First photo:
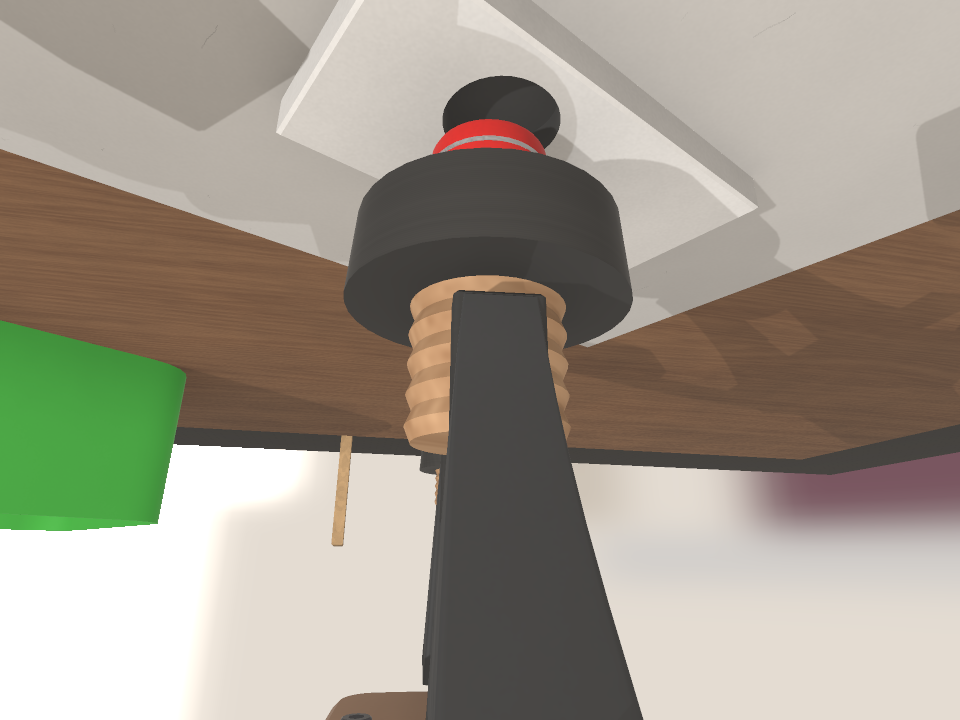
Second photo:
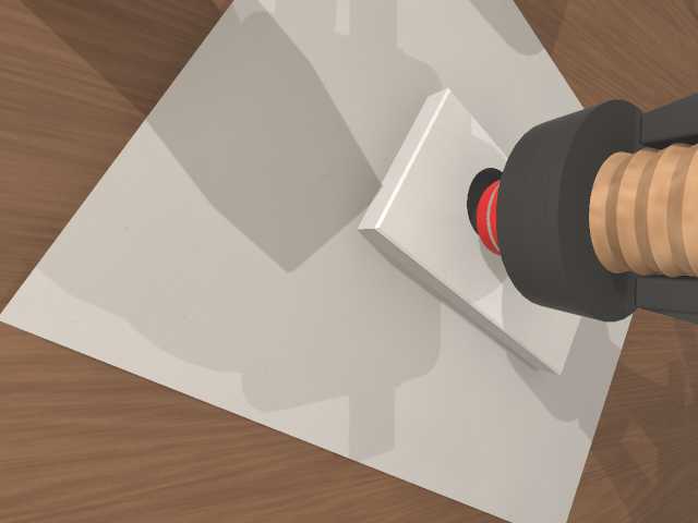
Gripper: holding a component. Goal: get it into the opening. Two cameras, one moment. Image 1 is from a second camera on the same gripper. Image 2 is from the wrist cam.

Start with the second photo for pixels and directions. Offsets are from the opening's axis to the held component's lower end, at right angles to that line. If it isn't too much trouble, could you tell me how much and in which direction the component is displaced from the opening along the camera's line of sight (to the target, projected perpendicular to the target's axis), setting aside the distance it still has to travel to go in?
2.2 mm toward the camera
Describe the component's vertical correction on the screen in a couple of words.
Move it up
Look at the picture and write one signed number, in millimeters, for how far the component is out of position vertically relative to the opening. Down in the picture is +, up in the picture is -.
+4.1 mm
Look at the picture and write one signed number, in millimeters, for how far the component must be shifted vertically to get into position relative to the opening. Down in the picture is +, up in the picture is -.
-4.1 mm
